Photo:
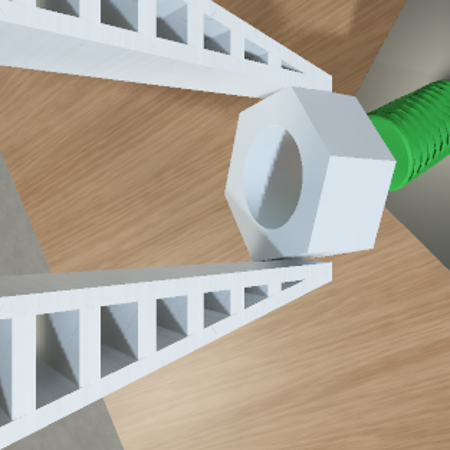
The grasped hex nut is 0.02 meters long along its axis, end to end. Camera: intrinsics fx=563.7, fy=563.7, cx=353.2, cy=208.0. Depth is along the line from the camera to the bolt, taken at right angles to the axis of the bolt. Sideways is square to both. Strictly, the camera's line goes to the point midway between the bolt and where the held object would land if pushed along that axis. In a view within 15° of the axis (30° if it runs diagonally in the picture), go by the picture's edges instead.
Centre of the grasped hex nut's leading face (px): [336, 180]
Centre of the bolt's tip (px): [376, 155]
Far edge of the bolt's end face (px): [353, 169]
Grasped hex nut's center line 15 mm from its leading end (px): [289, 178]
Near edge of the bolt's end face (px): [402, 140]
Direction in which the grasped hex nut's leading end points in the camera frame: [0.74, 0.00, 0.68]
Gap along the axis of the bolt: 19.1 mm
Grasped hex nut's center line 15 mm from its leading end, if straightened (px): [297, 202]
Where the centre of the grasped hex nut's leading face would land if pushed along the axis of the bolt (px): [377, 155]
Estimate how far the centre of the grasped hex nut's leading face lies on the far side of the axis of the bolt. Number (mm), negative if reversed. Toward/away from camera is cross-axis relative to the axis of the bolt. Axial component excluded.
-0.3
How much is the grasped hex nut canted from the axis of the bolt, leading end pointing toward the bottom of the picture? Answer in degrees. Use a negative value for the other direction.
24
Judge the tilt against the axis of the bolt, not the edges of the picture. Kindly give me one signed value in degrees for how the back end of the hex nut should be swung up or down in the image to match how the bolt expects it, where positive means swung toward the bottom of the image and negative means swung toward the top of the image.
+24°
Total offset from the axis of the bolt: 0.4 mm
